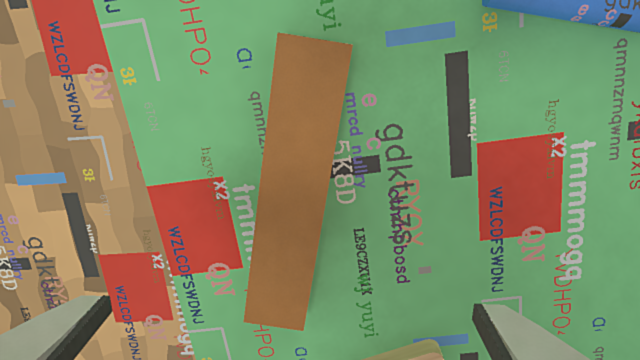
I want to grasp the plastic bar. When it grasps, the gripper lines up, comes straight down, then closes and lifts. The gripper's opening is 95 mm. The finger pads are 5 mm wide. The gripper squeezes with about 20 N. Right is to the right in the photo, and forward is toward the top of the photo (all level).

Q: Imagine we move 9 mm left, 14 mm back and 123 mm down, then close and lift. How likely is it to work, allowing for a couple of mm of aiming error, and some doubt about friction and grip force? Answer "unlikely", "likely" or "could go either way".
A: likely
